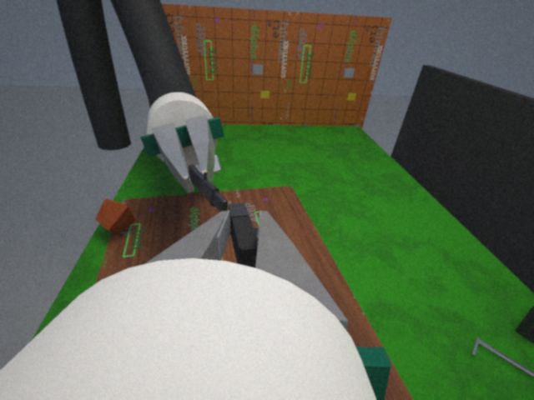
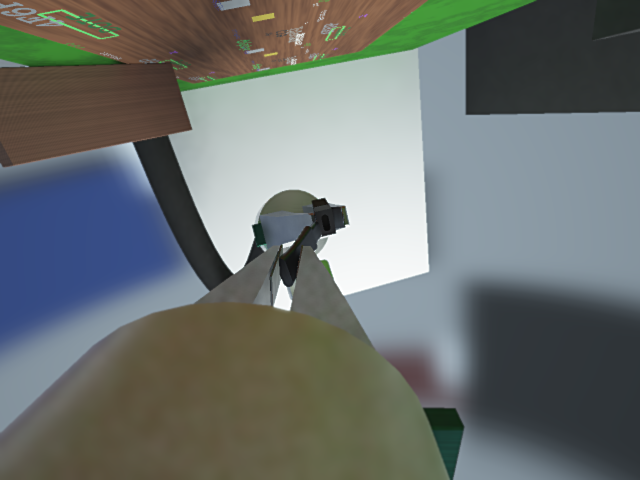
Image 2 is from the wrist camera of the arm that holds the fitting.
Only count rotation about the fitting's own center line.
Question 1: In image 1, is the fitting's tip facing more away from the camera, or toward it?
toward
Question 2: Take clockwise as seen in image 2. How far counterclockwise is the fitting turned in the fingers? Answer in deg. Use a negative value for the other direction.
18
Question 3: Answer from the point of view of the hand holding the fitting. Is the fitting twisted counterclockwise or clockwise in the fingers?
counterclockwise
